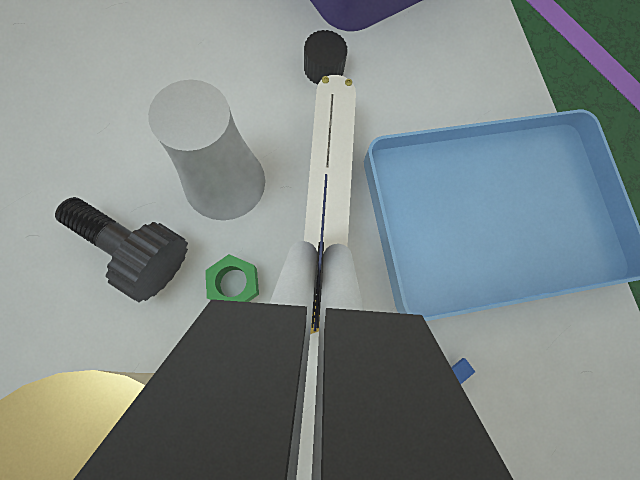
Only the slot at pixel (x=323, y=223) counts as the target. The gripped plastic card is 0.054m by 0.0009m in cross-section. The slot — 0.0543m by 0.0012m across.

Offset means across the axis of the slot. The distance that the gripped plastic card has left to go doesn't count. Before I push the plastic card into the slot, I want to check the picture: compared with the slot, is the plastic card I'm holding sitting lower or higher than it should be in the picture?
lower
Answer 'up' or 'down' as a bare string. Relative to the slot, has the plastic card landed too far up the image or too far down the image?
down
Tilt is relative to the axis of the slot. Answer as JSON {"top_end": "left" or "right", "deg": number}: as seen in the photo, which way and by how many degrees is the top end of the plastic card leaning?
{"top_end": "left", "deg": 3}
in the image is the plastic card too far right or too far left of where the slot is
too far left
